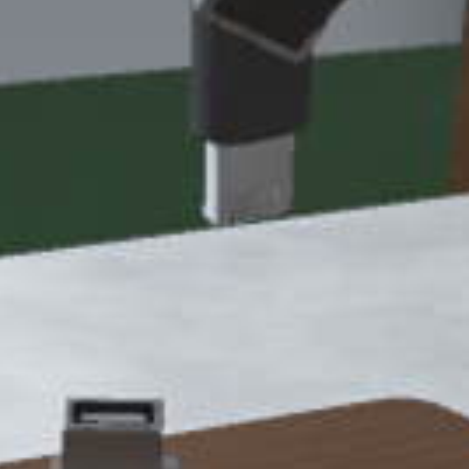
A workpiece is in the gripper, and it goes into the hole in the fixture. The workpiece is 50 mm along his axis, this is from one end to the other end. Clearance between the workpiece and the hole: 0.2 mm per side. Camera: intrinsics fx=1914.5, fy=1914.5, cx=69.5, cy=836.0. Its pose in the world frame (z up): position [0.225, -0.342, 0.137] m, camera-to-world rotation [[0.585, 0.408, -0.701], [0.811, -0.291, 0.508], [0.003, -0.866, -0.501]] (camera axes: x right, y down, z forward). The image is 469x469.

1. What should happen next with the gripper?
Tilt the workpiece's rear end 9.7° to the near side, pivoting on its tip. Roll it 25.8° clockwise, as seen from its rear end. Shift the workpiece 16 mm left and 12 mm to the near side. Then push it straight in.
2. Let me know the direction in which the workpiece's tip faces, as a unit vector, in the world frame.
[-0.16, 0.17, -0.97]
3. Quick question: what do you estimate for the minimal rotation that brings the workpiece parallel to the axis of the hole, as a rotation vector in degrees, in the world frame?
[5, 9, 1]
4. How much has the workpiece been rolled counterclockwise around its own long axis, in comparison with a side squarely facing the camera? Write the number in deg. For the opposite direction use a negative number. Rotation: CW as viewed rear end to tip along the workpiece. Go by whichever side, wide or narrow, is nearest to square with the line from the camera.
27.3
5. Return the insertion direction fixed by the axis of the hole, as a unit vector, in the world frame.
[-0.30, 0.24, -0.92]
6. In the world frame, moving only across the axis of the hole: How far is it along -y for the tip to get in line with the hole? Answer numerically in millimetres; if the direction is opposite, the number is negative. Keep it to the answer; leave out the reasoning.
20
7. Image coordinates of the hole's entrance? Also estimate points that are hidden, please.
(113, 413)
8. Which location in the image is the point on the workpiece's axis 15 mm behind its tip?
(250, 94)
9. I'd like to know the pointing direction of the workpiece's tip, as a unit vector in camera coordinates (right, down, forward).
[0.04, 0.73, 0.68]
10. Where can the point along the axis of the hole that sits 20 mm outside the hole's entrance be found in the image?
(113, 287)
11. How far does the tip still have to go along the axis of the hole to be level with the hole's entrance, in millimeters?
22 mm
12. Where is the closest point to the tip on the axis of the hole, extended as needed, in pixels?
(113, 271)
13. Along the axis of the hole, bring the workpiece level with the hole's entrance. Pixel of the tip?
(238, 355)
